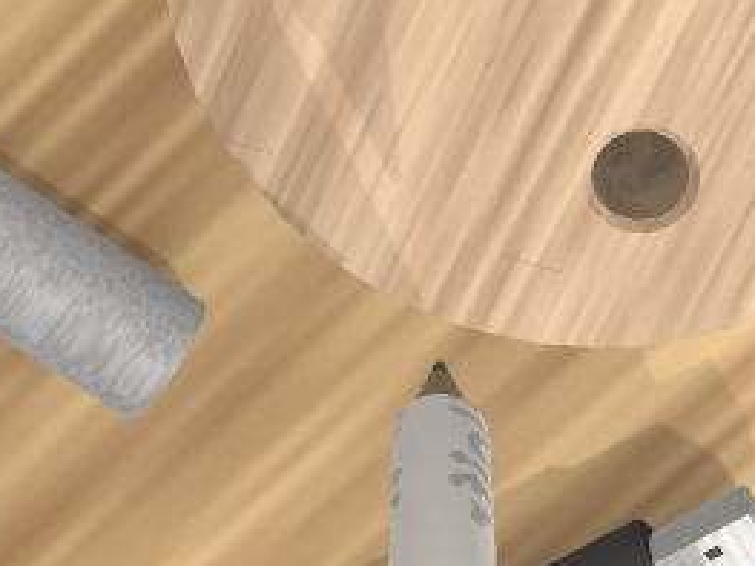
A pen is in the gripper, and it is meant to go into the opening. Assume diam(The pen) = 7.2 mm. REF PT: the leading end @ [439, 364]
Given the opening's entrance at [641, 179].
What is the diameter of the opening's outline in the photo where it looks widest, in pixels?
98 px
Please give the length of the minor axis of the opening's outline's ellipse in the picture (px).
89 px
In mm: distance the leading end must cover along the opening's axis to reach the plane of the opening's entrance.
9 mm
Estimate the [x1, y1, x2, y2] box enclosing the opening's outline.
[592, 134, 690, 223]
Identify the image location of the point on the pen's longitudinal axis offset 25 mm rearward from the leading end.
[441, 548]
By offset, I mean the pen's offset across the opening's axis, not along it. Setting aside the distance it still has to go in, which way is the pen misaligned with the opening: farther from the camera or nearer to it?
Farther
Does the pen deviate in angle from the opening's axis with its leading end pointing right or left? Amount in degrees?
0°
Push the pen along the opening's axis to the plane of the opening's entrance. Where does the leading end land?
[439, 312]
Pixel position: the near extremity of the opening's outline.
[637, 134]
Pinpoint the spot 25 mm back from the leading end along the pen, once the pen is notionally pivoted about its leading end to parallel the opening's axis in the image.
[441, 549]
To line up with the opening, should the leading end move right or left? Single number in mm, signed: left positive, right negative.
-18
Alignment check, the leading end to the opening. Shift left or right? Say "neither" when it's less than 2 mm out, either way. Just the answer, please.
right
